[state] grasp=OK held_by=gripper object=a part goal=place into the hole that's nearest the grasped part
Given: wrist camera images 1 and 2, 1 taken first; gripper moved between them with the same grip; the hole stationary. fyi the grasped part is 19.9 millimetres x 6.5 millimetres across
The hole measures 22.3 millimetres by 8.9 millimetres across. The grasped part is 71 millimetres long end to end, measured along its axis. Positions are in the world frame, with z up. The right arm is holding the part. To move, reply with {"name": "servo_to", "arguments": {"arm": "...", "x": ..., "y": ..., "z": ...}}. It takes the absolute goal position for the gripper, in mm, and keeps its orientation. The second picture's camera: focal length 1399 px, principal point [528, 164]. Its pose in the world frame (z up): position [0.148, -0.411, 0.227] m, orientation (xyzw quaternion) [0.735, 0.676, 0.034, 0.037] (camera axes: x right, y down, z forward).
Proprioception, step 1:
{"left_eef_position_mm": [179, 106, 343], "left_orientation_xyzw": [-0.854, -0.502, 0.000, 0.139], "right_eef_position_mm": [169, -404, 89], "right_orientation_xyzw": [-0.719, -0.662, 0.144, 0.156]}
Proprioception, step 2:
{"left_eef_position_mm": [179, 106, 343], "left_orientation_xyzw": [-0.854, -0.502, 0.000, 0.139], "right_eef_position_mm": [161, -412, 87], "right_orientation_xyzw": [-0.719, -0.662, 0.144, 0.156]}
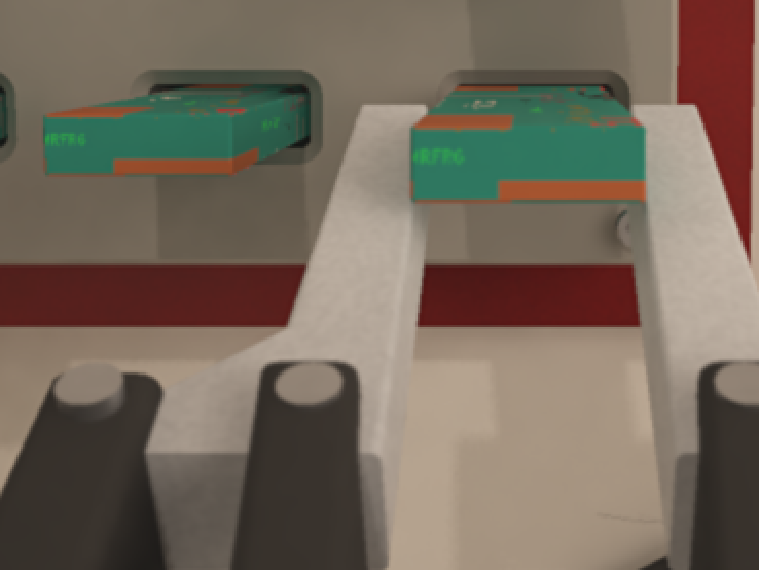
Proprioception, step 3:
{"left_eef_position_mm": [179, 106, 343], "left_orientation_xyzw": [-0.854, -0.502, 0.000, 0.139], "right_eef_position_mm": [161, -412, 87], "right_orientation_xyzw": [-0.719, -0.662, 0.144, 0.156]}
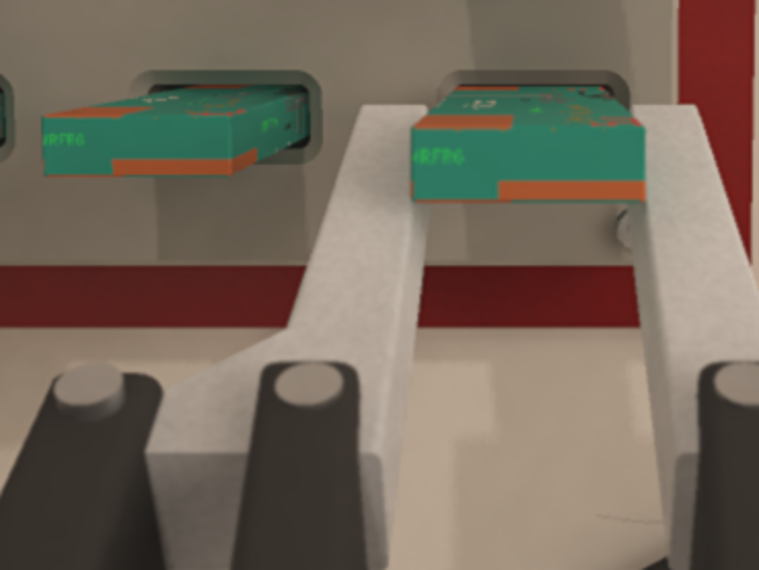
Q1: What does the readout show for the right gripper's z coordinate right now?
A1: 87

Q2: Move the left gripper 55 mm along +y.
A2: {"name": "servo_to", "arguments": {"arm": "left", "x": 179, "y": 161, "z": 343}}

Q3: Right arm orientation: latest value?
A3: [-0.719, -0.662, 0.144, 0.156]

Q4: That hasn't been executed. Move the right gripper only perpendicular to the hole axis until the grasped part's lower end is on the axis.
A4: {"name": "servo_to", "arguments": {"arm": "right", "x": 162, "y": -412, "z": 87}}
